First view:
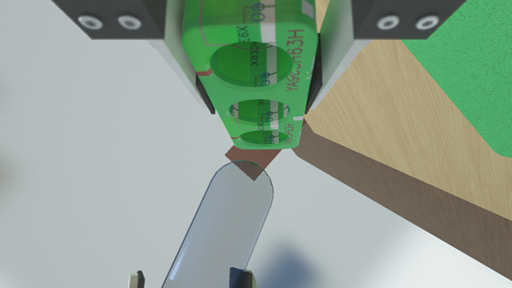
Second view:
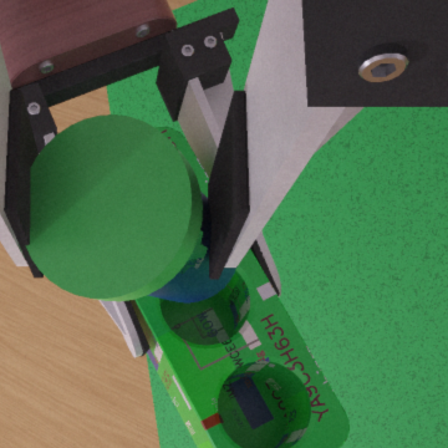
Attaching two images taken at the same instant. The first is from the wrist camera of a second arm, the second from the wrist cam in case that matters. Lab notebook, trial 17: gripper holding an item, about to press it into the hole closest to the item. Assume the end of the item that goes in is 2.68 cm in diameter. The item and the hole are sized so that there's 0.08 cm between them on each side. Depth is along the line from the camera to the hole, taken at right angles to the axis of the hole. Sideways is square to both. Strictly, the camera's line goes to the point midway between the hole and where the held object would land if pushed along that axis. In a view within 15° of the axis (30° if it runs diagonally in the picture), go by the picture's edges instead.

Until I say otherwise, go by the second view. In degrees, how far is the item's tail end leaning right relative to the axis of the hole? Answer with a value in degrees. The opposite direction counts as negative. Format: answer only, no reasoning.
-14

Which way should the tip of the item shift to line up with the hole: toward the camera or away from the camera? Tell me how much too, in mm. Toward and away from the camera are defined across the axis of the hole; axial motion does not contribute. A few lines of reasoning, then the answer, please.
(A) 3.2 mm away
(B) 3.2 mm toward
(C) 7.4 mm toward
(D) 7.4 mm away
The second view: leading end at [199, 257], hole at [205, 299]
The first view: leading end at [253, 163], hole at [259, 114]
Let g be the gap along the axis, d the offset away from the second view's camera, and s the offset to the right in the second view
s ≈ -6.2 mm
In the second view it looks 10.1 mm out along the axis: 0.29 g + 0.96 d + 0.05 s = 10.1
In the first view it looks 20.7 mm out along the axis: 0.92 g - 0.28 d + 0.28 s = 20.7
Solving: g = 25.4 mm, d = 3.2 mm
So: B

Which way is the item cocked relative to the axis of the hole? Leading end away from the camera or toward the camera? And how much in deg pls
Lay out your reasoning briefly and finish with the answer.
Leading end at [199, 257]
50 mm back along its center line: [144, 228]
If it were straight, that would be at [225, 177]
The difference has a component of 68.0 px toward the camera
At about 4.53 px/mm, that's 68.0 / 4.53 = 15.0 mm
Its tail end leans asin(15.0 / 50) = 17° that way, so its leading end points away from the camera
So: 17° away

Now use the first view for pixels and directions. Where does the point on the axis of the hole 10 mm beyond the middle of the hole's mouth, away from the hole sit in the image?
[259, 134]

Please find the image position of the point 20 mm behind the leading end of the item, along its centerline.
[234, 208]

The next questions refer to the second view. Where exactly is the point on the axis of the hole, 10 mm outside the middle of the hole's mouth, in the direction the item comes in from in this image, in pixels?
[209, 290]

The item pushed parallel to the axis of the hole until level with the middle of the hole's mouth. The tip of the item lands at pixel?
[190, 283]

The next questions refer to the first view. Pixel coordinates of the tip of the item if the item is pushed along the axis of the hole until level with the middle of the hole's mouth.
[254, 108]

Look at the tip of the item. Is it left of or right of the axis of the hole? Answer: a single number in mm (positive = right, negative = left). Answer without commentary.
-2.3

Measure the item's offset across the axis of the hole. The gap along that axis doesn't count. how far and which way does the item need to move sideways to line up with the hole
2.3 mm right

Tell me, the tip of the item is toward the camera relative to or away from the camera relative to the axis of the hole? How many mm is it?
6.6 mm toward

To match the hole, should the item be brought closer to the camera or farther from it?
Farther
